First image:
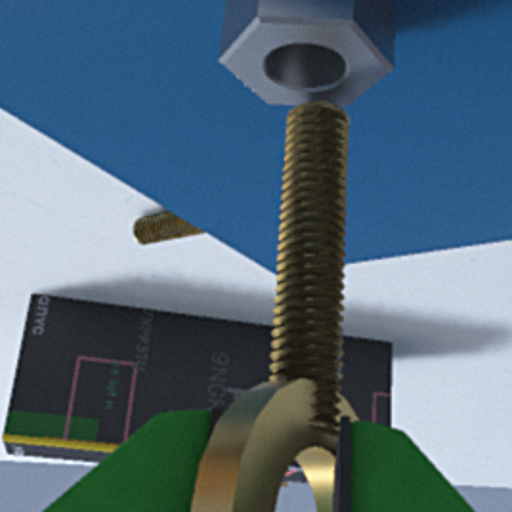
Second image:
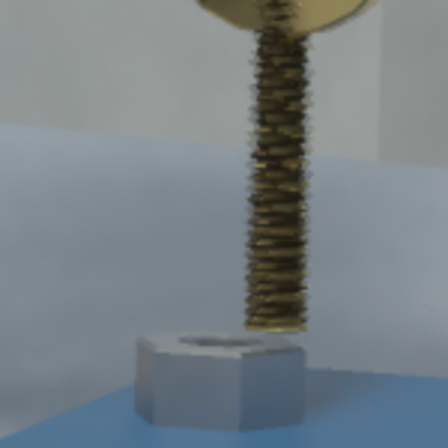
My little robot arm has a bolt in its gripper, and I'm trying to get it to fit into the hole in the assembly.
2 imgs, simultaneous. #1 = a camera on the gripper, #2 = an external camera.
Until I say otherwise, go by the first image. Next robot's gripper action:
Shift the bolt 1 mm left and 6 mm toward the camera. Then push it straight in.
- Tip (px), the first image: (318, 117)
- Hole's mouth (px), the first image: (305, 68)
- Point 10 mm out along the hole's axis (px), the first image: (298, 169)
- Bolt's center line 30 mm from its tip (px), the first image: (302, 446)
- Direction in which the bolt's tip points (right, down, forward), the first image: [0.05, -0.90, 0.43]
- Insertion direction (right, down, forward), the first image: [0.06, -0.91, 0.41]
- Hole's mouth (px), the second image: (220, 341)
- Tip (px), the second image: (275, 329)
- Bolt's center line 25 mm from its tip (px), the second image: (282, 37)
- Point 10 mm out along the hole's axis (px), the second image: (223, 227)
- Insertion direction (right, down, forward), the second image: [-0.04, 0.98, 0.19]
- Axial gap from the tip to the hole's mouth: 2 mm
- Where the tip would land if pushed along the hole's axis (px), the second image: (275, 347)
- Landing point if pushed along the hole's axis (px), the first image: (319, 102)
